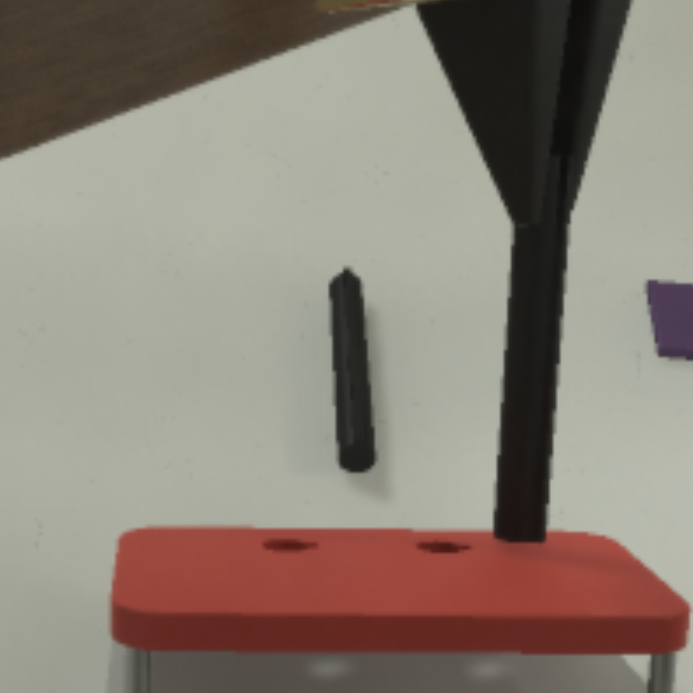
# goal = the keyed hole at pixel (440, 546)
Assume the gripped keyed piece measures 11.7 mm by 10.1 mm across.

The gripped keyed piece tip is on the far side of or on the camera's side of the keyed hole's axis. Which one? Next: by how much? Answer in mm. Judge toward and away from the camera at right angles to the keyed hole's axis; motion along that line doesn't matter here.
Can't tell exactly from this view: somewhere between 7.0 mm to the camera's side and 7.0 mm to the far side. I'd look again from closer, or from another side.
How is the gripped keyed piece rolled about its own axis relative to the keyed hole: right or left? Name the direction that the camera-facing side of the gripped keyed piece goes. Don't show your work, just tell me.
left
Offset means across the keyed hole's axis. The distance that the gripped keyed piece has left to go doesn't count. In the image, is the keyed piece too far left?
No
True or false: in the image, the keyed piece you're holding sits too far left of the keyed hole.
False
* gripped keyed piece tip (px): [515, 537]
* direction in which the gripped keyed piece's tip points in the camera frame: [-0.03, 0.97, 0.24]
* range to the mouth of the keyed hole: 32.9 cm
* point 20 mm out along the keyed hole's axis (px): [445, 458]
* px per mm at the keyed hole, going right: 4.6
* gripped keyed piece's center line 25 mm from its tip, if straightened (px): [523, 425]
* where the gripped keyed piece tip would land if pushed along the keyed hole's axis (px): [514, 548]
